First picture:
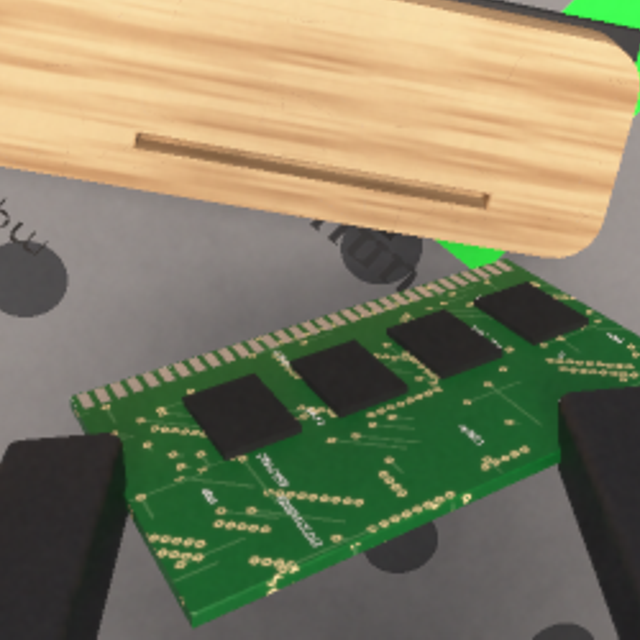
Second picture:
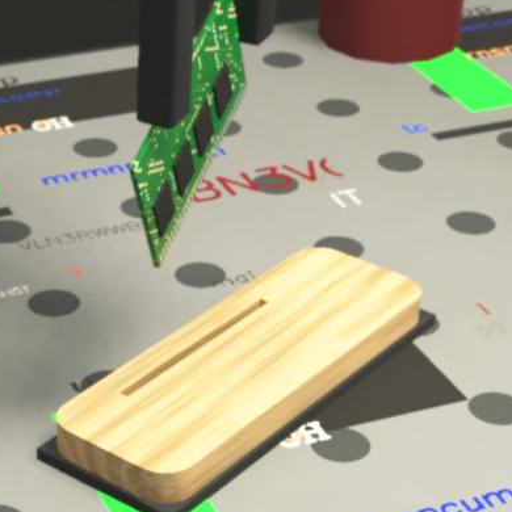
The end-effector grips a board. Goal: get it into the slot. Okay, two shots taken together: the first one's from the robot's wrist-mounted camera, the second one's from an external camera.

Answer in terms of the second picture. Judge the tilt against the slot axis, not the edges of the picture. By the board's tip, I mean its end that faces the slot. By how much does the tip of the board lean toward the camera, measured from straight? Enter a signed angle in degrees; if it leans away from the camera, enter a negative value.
-25°
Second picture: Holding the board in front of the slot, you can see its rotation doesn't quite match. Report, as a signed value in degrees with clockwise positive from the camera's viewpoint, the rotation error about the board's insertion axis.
-14 degrees
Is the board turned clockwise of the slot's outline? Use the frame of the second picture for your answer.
No.
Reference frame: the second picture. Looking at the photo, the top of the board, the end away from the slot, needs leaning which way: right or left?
right
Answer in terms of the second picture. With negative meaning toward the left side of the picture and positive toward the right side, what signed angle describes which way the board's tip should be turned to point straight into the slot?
-8°
